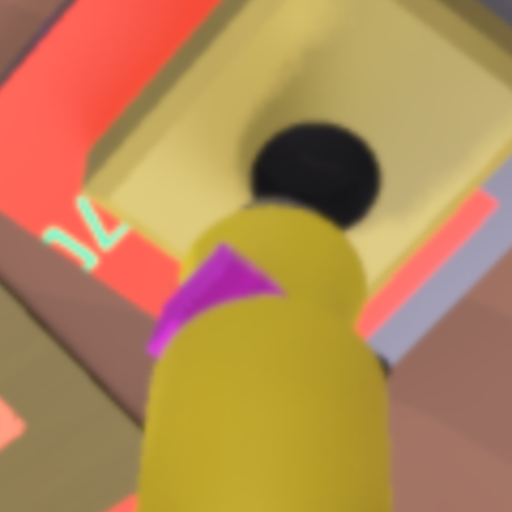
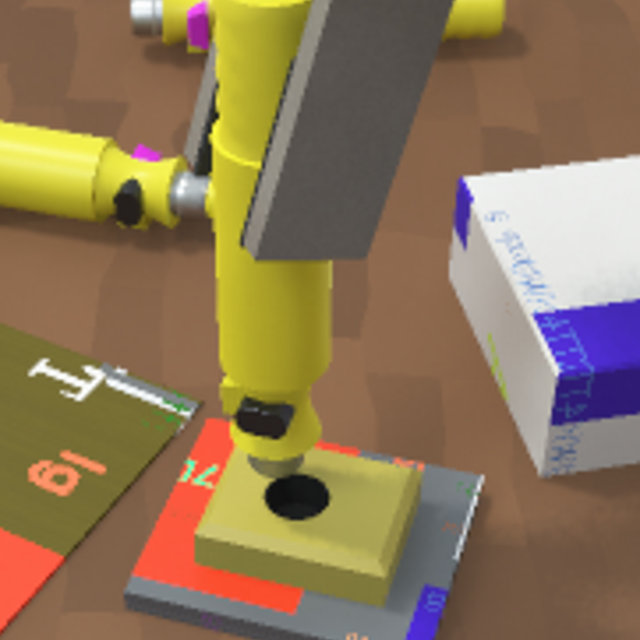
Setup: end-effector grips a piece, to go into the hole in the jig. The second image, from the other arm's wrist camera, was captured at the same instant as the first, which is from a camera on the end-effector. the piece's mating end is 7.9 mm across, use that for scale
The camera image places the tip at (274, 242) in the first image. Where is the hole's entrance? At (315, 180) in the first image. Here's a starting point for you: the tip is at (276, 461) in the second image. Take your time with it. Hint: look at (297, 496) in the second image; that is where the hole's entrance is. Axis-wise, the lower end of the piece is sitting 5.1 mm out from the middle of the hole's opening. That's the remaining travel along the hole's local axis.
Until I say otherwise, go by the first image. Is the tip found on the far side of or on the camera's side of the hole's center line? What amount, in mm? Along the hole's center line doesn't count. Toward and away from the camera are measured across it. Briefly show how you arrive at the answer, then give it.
The first image: tip at (274, 242), hole at (315, 180)
The second image: tip at (276, 461), hole at (297, 496)
Let g be the gap along the axis, d the offset away from the first image's camera, and s the offset to the right in the first image
s ≈ -3.0 mm
In the first image it looks 4.1 mm out along the axis: 0.48 g + 0.88 d + 0.02 s = 4.1
In the second image it looks 4.9 mm out along the axis: 0.7 g - 0.31 d - 0.64 s = 4.9
Solving: g = 5.1 mm, d = 1.9 mm
=> far side, 1.9 mm
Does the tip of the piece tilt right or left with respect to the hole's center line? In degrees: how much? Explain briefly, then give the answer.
Tip at (274, 242)
20 mm back along its center line: (268, 409)
If it were straight, that would be at (277, 407)
The difference has a component of 9.3 px left
At about 16.46 px/mm, that's 9.3 / 16.46 = 0.6 mm
Its tail end leans asin(0.6 / 20) = 2° that way, so its tip points right
=> right, 2°
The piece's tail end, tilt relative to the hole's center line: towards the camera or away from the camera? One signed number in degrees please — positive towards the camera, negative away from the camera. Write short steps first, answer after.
Tip at (274, 242)
20 mm back along its center line: (268, 409)
If it were straight, that would be at (277, 407)
The difference has a component of 1.8 px away from the camera
At about 13.87 px/mm, that's 1.8 / 13.87 = 0.1 mm
Its tail end leans asin(0.1 / 20) = 0° that way
=> 0
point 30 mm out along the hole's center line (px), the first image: (327, 425)
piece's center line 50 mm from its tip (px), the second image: (272, 155)
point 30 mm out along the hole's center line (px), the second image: (301, 333)
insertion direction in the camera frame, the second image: [0.00, 0.70, 0.71]
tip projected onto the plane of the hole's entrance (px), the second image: (275, 487)
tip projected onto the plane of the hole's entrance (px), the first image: (274, 205)
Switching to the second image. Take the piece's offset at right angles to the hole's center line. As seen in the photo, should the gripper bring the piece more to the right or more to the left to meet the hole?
It should bring it more to the right.
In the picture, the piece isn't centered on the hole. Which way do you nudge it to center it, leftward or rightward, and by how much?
Rightward, 3.0 mm
